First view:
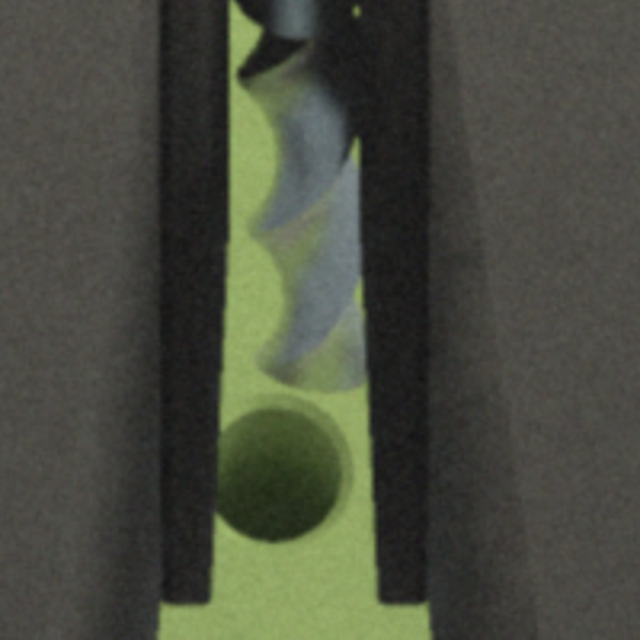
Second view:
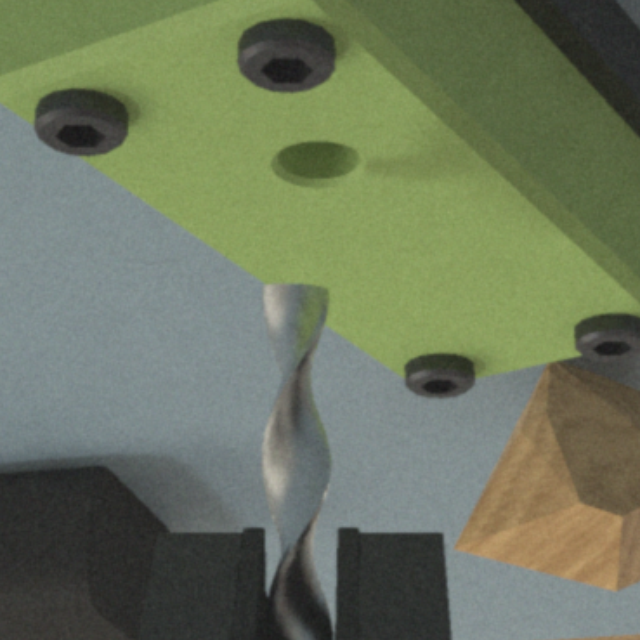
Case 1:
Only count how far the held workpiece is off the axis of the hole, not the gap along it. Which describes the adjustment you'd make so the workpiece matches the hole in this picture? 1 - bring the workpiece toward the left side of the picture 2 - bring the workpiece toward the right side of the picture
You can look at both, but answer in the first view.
1

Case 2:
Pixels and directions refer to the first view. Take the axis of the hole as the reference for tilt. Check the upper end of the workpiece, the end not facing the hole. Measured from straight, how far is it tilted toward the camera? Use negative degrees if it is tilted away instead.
-4.4°

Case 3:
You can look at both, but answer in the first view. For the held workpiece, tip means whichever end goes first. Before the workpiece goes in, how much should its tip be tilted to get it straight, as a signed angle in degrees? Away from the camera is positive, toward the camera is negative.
+4.4°

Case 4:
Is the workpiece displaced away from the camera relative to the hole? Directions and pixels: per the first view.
Yes
